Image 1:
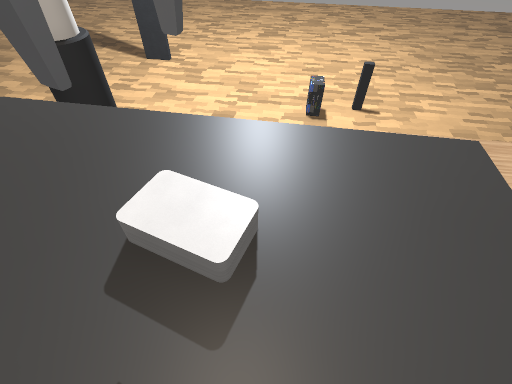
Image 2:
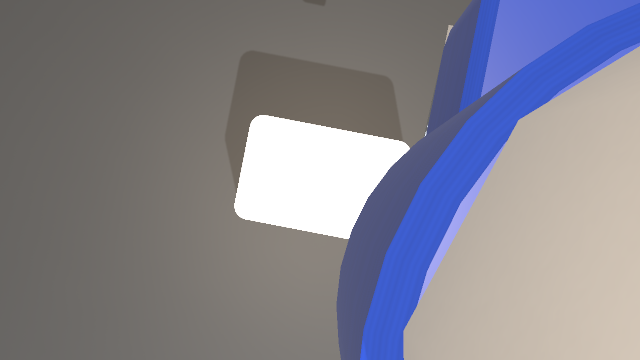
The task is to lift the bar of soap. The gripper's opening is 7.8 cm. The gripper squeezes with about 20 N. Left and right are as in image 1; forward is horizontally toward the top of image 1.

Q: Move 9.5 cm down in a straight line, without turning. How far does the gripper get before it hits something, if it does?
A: About 8.5 cm
